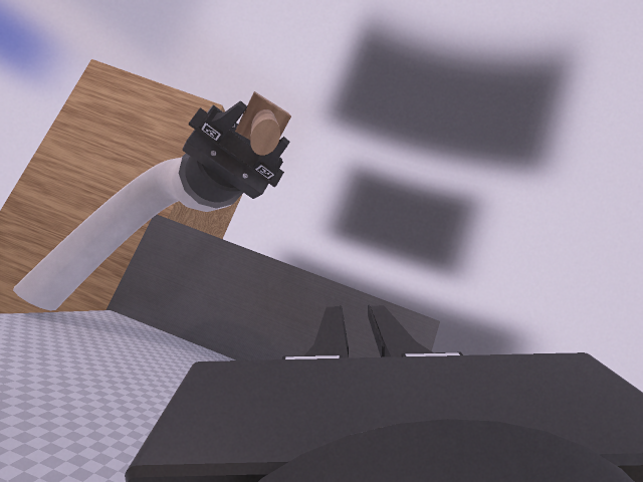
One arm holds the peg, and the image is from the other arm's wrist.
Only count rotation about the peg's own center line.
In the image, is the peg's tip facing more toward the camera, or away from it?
Toward

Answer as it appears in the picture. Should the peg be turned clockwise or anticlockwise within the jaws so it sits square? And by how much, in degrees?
9° clockwise
